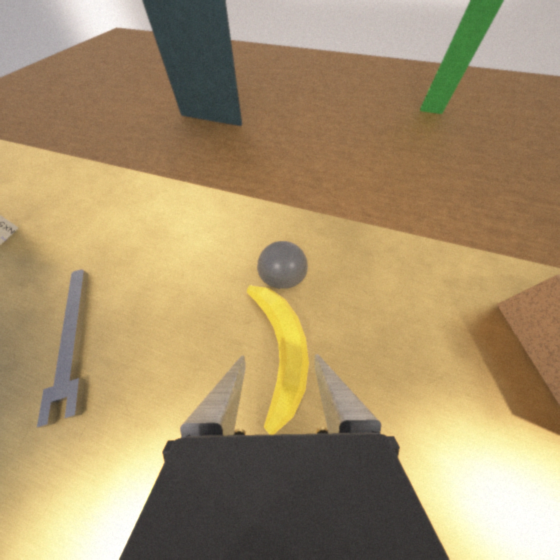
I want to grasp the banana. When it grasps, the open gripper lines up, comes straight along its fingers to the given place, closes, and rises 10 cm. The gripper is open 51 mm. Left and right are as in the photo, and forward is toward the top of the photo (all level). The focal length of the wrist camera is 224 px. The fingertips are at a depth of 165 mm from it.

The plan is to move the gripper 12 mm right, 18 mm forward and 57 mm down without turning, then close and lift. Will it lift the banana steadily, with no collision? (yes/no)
yes
